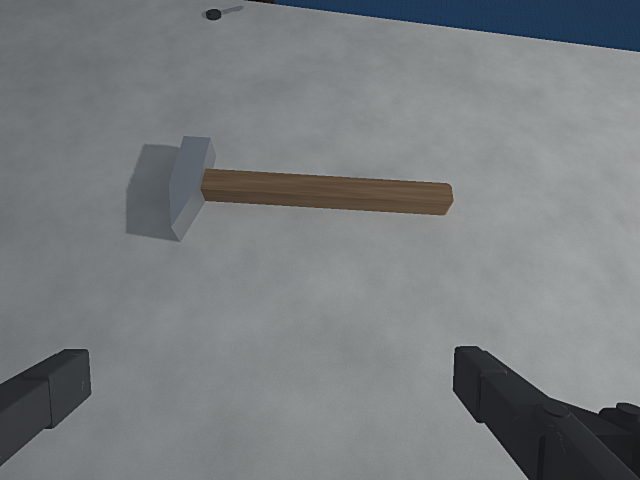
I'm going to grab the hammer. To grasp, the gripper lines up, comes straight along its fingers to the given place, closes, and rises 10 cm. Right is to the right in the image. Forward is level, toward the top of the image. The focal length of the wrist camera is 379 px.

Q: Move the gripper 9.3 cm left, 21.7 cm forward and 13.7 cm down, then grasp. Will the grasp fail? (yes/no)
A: no
